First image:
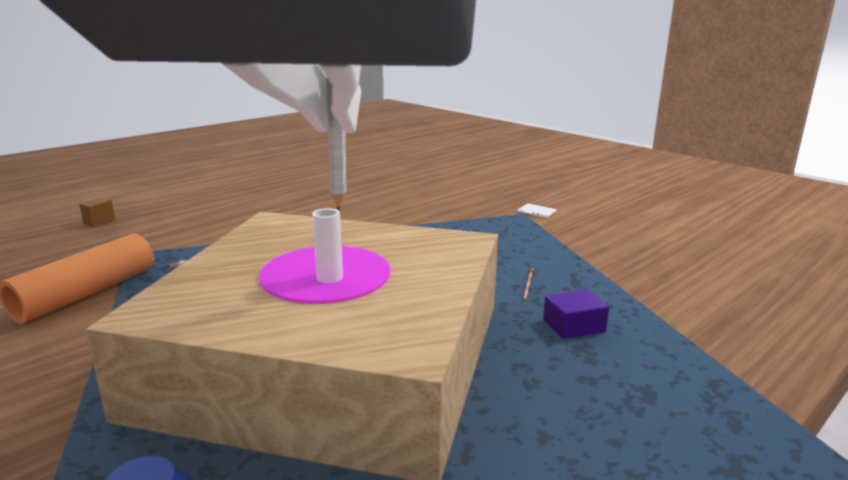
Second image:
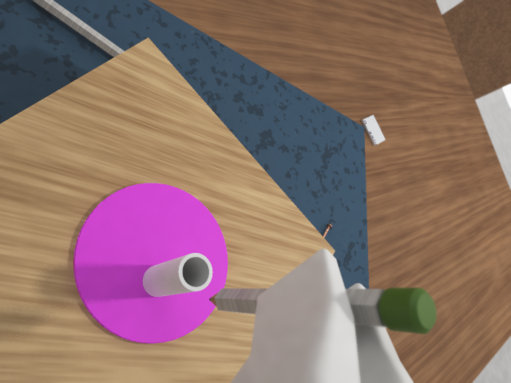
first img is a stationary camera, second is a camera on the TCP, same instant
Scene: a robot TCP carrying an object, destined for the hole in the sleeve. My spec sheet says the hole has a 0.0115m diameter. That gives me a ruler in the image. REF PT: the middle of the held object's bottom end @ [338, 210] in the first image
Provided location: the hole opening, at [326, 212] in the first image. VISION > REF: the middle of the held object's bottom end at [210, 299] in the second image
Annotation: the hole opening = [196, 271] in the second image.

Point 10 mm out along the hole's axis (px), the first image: [325, 195]
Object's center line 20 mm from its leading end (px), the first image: [337, 174]
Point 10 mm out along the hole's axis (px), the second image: [208, 268]
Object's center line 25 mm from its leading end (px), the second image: [248, 301]
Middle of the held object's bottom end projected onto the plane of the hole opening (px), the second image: [204, 299]
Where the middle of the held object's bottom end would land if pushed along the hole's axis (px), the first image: [338, 217]
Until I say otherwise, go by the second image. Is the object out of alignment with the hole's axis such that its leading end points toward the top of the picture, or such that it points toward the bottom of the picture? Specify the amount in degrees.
Up, 4.2°
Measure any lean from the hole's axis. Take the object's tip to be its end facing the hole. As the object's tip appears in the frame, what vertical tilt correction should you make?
Tip tilted down
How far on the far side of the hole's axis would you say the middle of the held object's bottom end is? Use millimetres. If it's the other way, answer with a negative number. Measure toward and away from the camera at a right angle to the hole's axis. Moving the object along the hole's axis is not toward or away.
2.1
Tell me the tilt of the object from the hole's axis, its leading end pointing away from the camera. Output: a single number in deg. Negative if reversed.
0.6
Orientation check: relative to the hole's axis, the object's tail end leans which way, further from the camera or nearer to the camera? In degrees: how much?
Nearer, 0.6°
